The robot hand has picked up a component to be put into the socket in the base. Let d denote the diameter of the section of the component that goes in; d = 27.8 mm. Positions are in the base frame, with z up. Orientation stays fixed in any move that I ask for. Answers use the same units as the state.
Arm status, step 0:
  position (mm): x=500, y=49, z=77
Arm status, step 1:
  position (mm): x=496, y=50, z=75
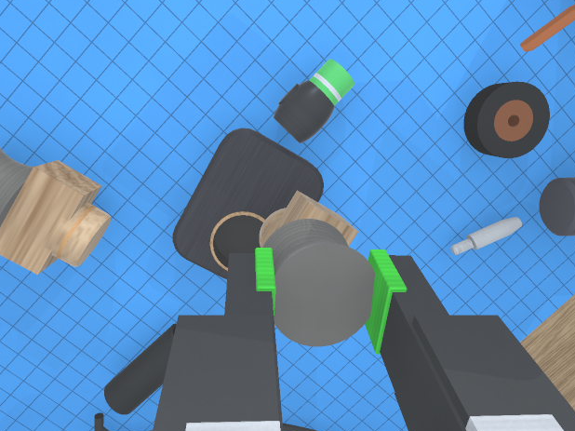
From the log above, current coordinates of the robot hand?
x=496, y=50, z=75
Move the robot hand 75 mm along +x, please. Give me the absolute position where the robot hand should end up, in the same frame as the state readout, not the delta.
x=571, y=50, z=75
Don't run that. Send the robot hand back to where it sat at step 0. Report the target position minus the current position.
x=4, y=-1, z=2
